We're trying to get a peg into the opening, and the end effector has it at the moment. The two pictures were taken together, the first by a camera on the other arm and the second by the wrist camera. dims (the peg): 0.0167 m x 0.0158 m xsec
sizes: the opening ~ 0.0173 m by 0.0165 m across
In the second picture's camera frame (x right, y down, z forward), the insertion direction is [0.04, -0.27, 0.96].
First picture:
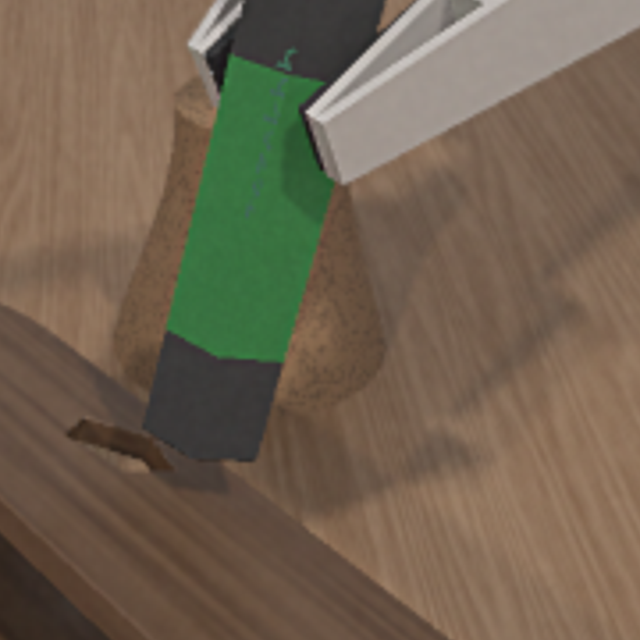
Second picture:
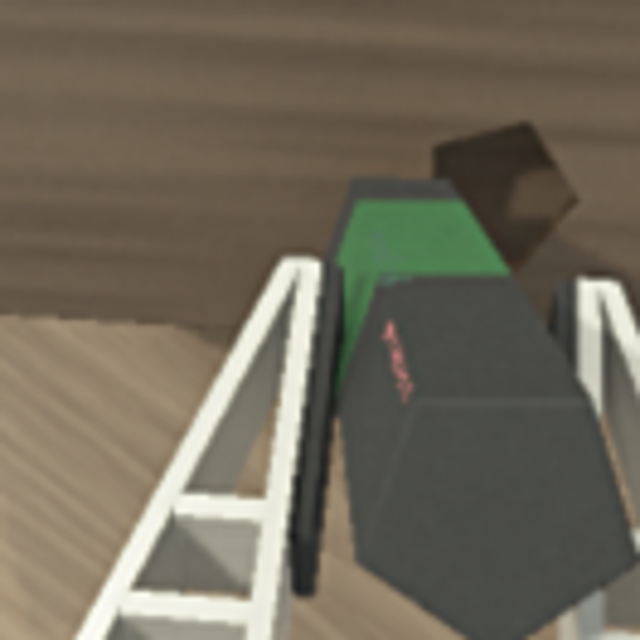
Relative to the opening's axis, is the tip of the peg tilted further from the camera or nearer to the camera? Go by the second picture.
further
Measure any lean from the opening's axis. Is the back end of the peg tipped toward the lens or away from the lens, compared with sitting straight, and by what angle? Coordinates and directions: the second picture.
Toward the lens, 6°
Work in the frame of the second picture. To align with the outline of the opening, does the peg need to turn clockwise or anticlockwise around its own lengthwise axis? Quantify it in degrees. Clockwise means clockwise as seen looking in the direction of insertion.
anticlockwise, 16°
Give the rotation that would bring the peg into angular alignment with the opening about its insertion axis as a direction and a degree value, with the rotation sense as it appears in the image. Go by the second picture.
anticlockwise 16 deg
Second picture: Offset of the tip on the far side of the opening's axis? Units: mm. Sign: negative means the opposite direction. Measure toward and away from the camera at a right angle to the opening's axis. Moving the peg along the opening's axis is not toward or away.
2.4
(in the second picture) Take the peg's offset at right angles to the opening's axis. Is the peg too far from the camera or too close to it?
Too far from the camera, by 2.4 mm.
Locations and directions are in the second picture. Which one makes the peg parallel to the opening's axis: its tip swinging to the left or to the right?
right
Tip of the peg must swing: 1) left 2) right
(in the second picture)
2
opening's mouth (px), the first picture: (120,445)
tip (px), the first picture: (201,440)
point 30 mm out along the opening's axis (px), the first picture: (194,249)
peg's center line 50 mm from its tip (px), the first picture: (298,68)
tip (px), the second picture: (398,242)
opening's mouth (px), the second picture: (497,196)
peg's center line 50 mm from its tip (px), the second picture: (443,364)
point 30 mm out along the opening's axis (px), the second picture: (514,282)
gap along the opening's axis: 6.7 mm
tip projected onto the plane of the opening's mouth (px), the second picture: (398,224)
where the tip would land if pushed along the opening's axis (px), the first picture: (184,482)
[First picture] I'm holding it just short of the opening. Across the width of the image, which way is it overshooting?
To the right.
